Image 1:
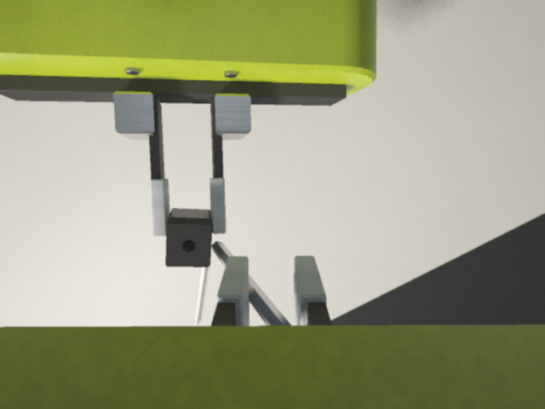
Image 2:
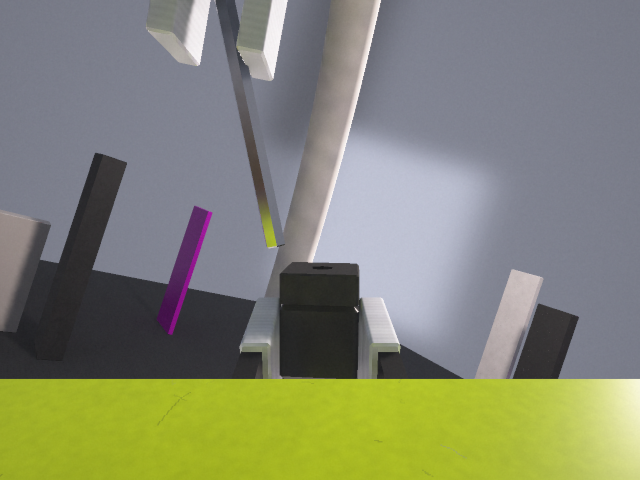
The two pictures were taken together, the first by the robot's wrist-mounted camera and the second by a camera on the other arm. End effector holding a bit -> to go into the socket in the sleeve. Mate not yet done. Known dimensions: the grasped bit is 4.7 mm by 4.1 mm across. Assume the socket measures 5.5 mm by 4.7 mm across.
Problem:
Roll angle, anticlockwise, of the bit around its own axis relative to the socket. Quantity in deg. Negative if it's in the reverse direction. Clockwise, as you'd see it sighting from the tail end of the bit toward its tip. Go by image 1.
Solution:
17

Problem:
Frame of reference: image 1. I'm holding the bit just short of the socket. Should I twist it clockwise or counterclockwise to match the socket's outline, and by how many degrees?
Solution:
Clockwise, 17 degrees.

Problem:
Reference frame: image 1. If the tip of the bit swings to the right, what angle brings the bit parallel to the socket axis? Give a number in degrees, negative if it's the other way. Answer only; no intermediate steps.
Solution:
12

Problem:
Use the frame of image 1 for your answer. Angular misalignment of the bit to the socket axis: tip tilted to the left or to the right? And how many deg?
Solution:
12° left

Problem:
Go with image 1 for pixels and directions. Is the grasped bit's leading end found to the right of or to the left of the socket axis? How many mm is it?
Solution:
10.6 mm right

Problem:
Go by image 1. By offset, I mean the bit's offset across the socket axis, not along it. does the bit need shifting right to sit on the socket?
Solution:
no

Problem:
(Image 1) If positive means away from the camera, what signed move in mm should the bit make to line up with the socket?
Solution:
+1.3 mm

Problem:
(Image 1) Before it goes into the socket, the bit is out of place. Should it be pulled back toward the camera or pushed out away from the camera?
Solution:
Pushed out

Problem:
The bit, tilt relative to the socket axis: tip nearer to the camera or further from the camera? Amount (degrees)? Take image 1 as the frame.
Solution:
0°
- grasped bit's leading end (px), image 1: [217, 246]
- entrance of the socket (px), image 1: [188, 245]
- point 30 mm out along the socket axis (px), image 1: [185, 279]
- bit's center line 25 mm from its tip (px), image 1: [237, 271]
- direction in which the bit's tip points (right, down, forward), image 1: [-0.38, -0.22, 0.90]
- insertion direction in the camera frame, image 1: [-0.18, -0.23, 0.95]
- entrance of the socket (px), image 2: [322, 267]
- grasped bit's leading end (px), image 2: [275, 246]
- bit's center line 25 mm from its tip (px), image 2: [253, 137]
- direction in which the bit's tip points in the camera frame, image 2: [0.19, 0.98, 0.09]
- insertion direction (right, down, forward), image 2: [-0.01, 1.00, 0.09]
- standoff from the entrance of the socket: 4.9 mm
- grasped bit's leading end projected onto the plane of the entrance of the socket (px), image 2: [275, 268]
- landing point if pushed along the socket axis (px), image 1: [216, 241]
